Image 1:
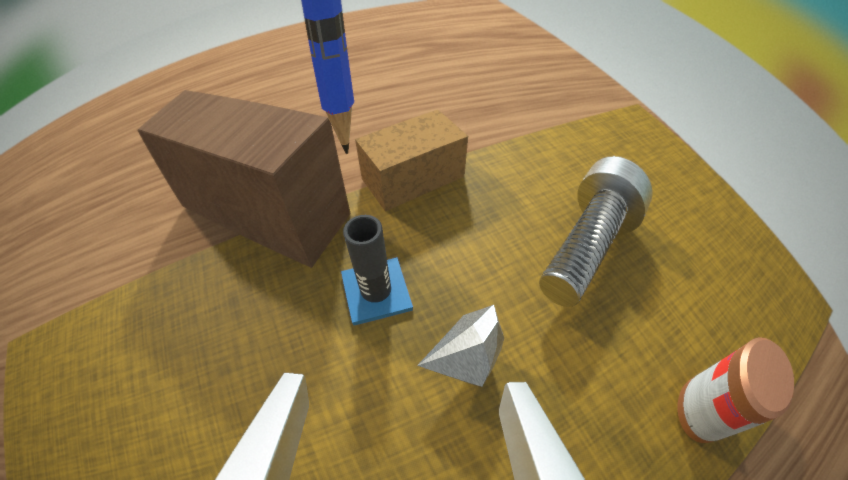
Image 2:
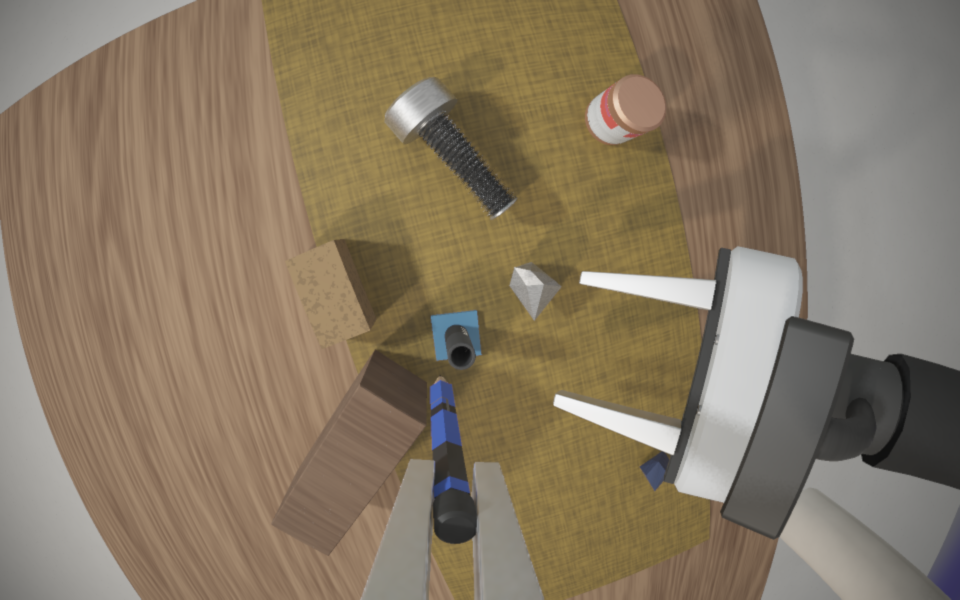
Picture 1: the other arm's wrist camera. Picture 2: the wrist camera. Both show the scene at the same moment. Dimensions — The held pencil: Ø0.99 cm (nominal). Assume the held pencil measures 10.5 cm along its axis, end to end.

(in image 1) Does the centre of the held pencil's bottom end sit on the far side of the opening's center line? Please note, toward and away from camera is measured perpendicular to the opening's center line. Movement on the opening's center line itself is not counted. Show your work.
Image 1: leading end at (346, 153), opening at (362, 229)
Image 2: leading end at (440, 376), opening at (461, 356)
Let g be the gap along the axis, d the offset away from image 1's camera, and s the offset to the right in image 1
s ≈ -0.1 mm
In image 1 it looks 25.3 mm out along the axis: 0.64 g + 0.77 d = 25.3
In image 2 it looks -11.3 mm across the axis (right is positive): -0.99 d + 0.17 s = -11.3
Solving: g = 25.8 mm, d = 11.4 mm
=> yes

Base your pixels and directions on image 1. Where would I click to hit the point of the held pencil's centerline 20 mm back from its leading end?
(337, 102)

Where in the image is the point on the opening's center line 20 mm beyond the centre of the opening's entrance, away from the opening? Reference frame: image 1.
(354, 189)

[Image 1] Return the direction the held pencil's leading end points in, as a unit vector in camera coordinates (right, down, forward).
[0.00, 0.60, 0.80]

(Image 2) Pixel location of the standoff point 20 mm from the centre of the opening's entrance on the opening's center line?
(465, 369)

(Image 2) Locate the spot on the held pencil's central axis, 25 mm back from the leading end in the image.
(442, 397)

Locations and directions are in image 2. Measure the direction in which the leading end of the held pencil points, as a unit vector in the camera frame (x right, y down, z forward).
[-0.11, -0.16, 0.98]

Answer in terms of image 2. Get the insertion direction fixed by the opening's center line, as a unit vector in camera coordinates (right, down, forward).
[-0.10, -0.16, 0.98]

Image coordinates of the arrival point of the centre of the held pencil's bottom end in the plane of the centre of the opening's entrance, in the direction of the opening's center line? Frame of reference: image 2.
(438, 358)

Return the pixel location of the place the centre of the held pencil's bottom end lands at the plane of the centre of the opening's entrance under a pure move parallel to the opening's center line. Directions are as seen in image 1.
(357, 206)
